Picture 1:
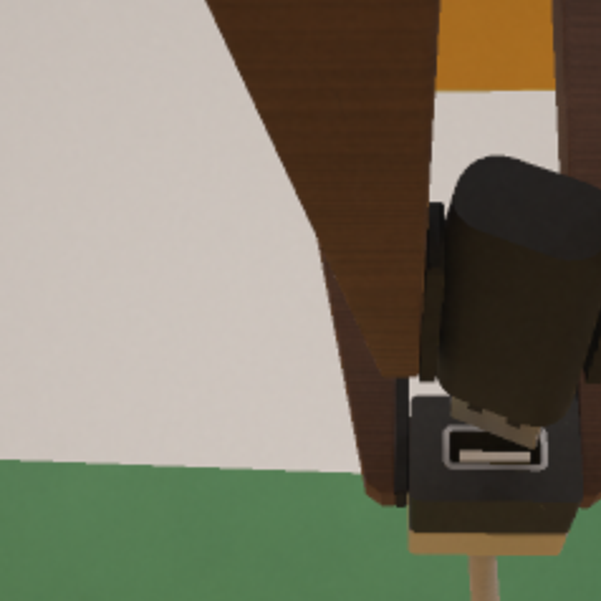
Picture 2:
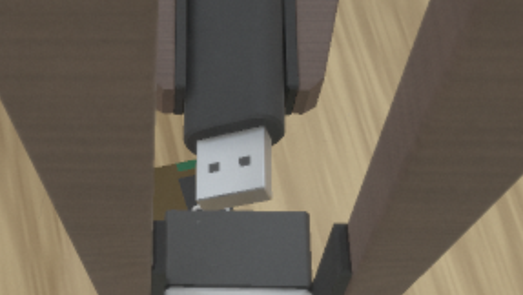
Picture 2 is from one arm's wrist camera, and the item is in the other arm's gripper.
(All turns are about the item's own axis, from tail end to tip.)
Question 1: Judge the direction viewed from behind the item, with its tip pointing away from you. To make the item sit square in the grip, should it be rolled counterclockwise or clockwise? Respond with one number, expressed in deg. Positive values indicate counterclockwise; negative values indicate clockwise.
+24
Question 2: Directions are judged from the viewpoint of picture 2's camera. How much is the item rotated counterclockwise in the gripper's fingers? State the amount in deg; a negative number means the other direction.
+24
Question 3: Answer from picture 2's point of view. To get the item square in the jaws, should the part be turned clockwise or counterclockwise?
clockwise
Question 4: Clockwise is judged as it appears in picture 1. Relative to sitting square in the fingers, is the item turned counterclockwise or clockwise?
clockwise
